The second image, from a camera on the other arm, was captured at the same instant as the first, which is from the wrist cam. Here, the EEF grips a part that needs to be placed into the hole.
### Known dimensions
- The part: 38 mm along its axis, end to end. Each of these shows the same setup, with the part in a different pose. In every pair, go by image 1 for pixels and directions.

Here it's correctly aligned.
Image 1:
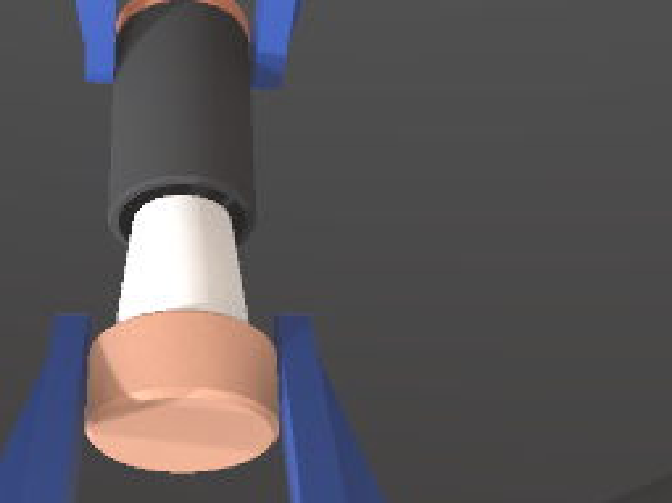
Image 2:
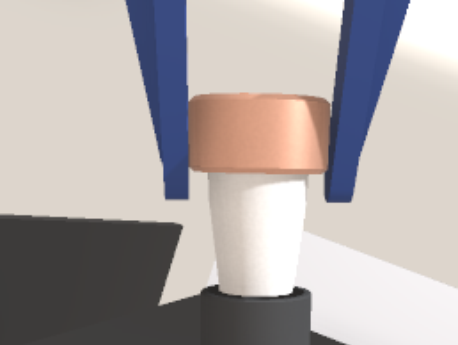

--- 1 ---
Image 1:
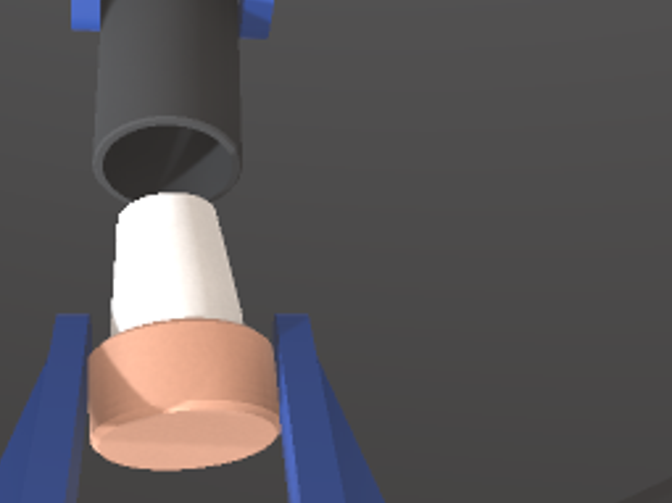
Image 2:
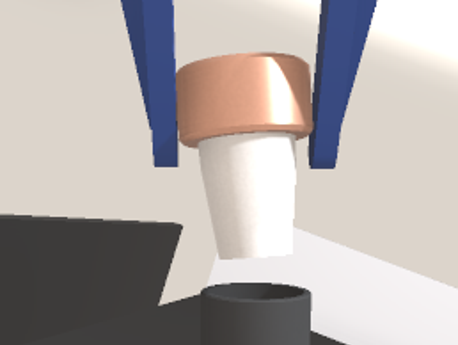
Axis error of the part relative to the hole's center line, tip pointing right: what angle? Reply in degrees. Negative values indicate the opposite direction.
-5
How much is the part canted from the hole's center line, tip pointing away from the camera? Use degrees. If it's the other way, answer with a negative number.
-6
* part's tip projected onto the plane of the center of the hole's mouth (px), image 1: [167, 186]

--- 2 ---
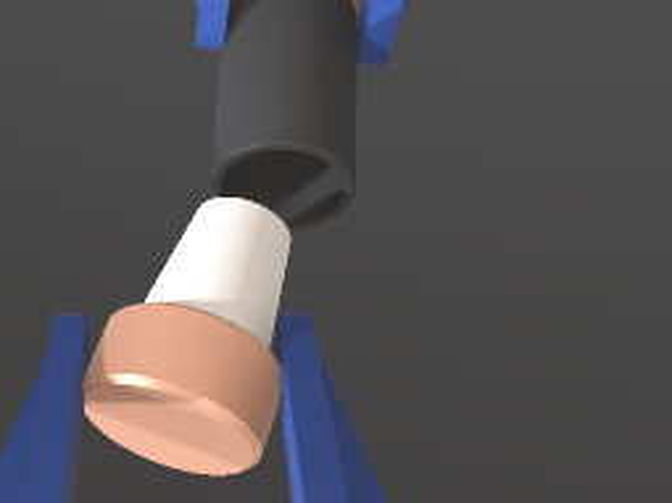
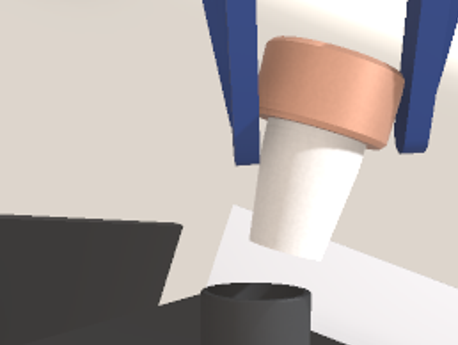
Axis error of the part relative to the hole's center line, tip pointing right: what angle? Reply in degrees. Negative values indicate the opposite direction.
14
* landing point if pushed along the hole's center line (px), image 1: [246, 185]

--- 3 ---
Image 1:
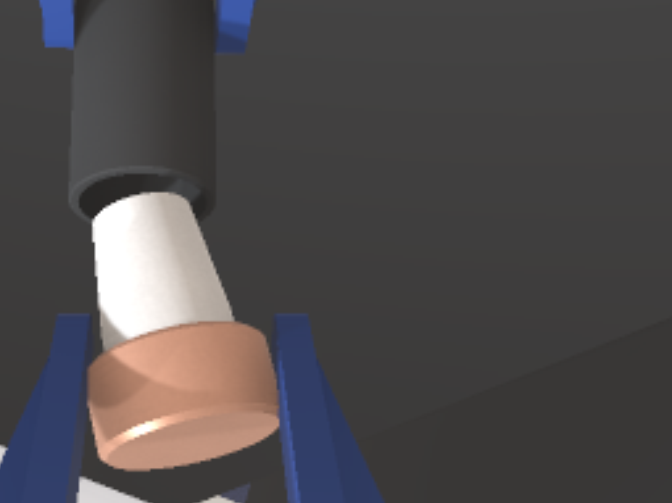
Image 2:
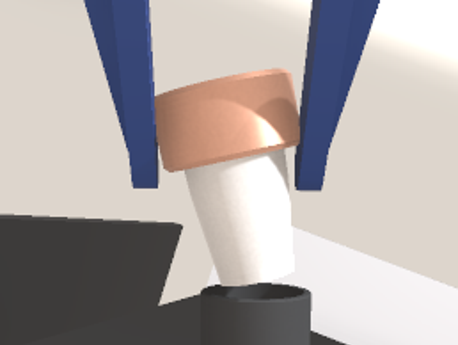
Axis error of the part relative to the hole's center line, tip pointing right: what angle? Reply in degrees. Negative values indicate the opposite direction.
-12
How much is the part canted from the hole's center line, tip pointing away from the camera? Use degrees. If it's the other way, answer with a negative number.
0
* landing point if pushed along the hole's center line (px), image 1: [141, 198]
